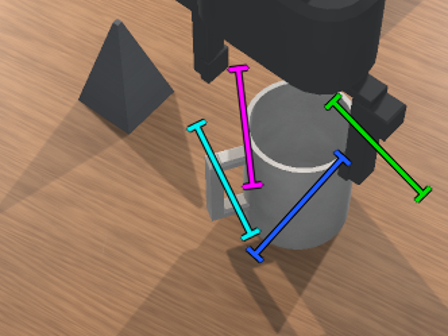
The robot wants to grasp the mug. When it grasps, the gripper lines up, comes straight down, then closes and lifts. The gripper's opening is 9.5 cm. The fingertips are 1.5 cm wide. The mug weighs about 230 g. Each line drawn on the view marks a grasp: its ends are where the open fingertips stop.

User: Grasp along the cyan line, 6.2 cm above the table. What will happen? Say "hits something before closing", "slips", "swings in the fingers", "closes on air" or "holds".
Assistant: holds
